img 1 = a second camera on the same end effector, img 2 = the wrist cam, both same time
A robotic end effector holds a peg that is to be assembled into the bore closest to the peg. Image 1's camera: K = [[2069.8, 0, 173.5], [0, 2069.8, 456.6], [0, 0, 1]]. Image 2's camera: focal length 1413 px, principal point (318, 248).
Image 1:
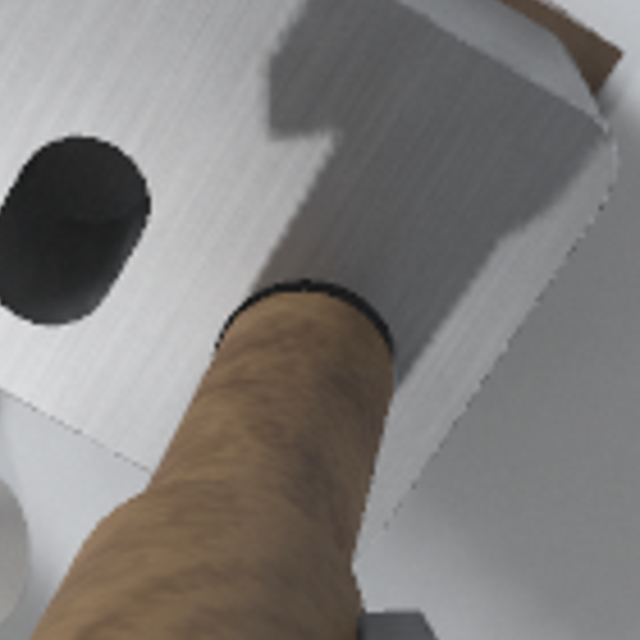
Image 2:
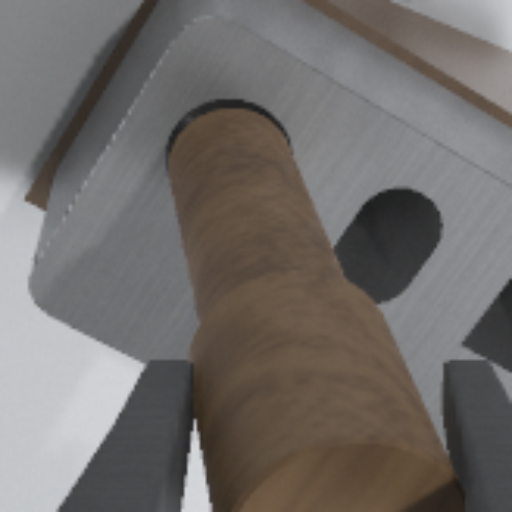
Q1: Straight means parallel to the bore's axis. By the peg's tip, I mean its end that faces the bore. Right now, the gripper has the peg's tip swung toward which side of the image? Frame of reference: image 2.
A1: Left
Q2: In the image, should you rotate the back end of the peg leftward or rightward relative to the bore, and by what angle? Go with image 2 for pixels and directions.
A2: Leftward, 5°
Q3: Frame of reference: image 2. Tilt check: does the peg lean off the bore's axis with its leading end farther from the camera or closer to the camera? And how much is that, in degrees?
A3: closer, 2°
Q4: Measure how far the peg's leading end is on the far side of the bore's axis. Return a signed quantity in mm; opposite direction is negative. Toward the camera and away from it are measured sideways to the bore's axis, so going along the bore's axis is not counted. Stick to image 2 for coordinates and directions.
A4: 0.0
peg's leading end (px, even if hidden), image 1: (304, 375)
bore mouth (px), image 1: (305, 368)
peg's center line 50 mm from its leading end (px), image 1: (237, 555)
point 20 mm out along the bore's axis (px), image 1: (300, 434)
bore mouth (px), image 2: (229, 159)
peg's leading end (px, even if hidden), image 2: (229, 164)
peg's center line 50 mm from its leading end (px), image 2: (275, 310)
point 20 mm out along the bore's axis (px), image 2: (232, 206)
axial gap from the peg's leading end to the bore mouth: 2.2 mm
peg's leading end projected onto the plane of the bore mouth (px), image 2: (229, 159)
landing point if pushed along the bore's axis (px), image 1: (304, 368)
